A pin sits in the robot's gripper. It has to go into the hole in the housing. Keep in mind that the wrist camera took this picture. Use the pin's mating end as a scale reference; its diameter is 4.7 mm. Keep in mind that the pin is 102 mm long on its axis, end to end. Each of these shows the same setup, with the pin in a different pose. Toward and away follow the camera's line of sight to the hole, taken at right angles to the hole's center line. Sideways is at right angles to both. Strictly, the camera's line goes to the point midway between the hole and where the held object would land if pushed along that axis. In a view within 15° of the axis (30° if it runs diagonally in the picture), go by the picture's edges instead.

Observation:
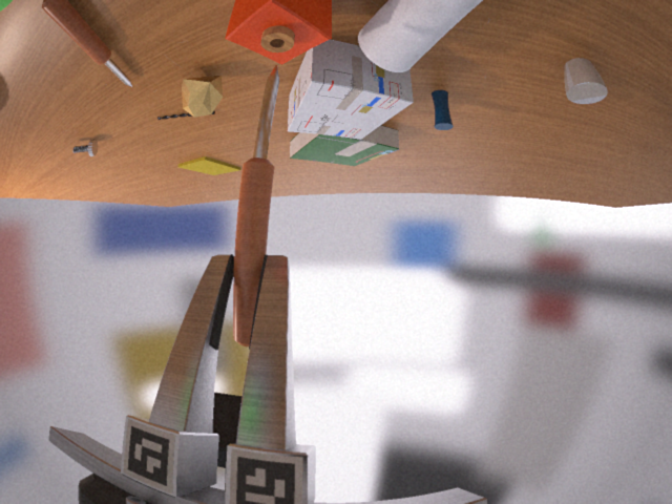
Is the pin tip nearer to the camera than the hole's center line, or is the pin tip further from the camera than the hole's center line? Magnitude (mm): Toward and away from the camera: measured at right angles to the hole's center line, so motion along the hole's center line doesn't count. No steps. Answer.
2.1 mm further
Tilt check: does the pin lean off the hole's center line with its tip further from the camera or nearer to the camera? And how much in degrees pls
1 deg nearer
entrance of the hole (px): (277, 43)
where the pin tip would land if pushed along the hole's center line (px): (278, 46)
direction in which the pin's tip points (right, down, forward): [0.09, -0.99, -0.08]

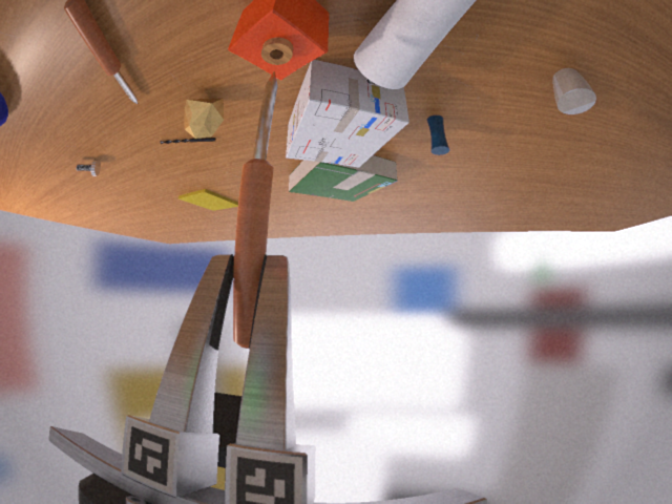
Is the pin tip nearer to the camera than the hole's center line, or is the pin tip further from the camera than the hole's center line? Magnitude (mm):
1.2 mm further
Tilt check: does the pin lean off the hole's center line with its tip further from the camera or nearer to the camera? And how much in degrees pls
8 deg nearer
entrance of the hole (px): (276, 54)
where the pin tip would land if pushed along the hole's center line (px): (277, 56)
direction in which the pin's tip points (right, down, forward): [0.07, -1.00, -0.02]

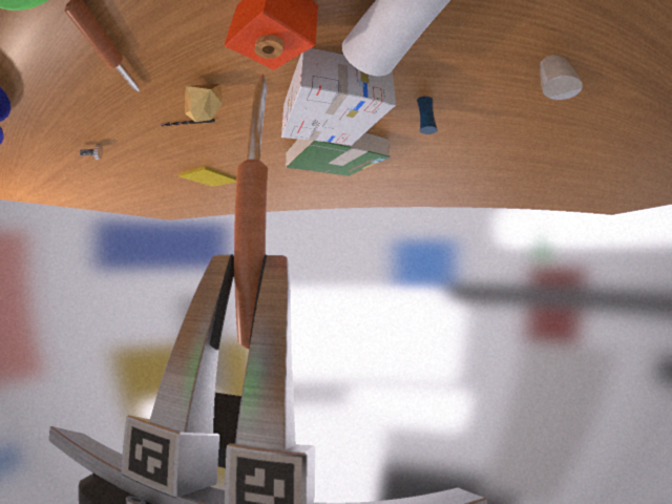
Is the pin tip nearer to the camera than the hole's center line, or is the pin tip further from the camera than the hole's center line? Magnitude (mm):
4.8 mm nearer
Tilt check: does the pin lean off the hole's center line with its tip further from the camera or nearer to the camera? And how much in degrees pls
0 deg
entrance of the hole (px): (268, 49)
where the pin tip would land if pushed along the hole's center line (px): (268, 42)
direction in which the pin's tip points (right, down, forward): [0.00, -1.00, 0.00]

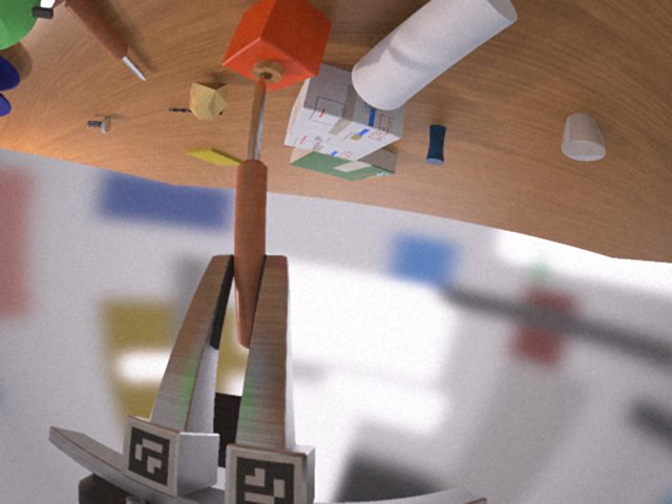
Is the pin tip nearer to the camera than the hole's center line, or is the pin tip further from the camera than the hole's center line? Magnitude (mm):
3.1 mm nearer
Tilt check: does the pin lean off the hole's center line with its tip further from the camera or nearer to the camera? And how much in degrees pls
7 deg further
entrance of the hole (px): (266, 75)
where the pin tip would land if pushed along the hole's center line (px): (263, 71)
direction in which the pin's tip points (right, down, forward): [0.00, -1.00, 0.00]

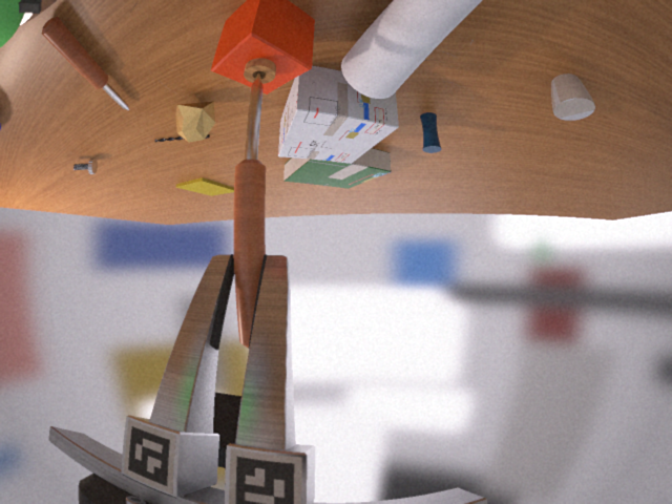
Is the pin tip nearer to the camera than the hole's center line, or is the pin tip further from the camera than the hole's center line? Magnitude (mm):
1.5 mm nearer
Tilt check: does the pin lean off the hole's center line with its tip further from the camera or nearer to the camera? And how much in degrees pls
1 deg nearer
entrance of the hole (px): (259, 75)
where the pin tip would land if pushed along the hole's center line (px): (258, 72)
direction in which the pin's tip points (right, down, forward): [-0.02, -1.00, -0.02]

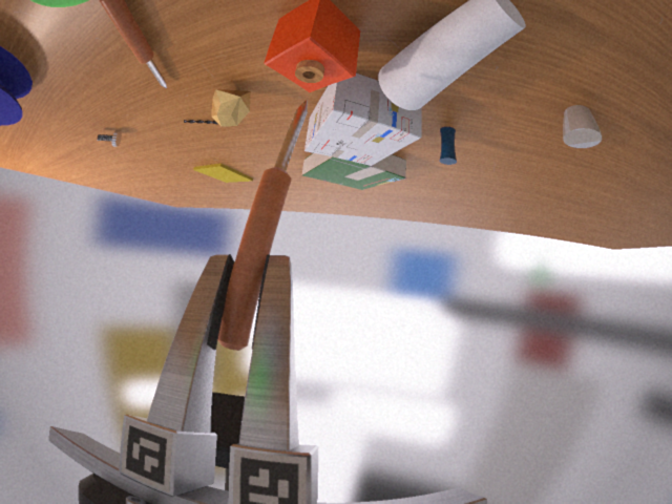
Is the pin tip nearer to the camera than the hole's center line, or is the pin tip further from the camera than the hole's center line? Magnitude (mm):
4.1 mm further
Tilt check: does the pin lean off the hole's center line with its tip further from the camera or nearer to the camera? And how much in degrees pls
12 deg further
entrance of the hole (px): (309, 75)
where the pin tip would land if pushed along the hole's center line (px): (310, 80)
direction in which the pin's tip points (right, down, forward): [0.21, -0.95, 0.24]

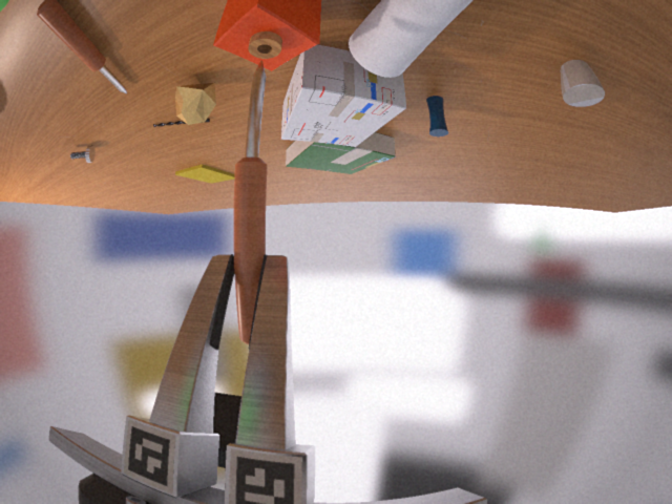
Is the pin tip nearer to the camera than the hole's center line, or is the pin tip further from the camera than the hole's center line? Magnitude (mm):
1.2 mm nearer
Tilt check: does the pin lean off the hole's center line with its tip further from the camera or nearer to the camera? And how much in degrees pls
5 deg nearer
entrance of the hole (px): (264, 49)
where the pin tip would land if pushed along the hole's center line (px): (263, 47)
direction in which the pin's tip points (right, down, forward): [0.03, -0.99, -0.13]

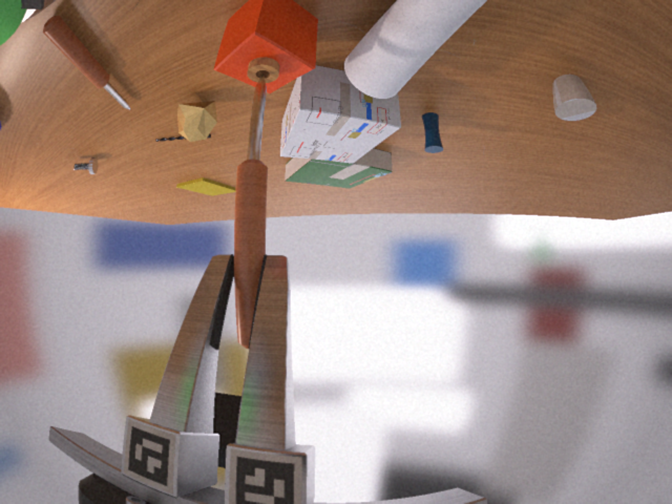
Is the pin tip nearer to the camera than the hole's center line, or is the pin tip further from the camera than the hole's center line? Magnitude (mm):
0.0 mm
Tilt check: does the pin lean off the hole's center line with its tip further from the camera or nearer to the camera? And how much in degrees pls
0 deg
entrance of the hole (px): (262, 74)
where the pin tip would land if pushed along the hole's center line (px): (262, 74)
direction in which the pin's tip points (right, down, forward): [0.00, -1.00, 0.00]
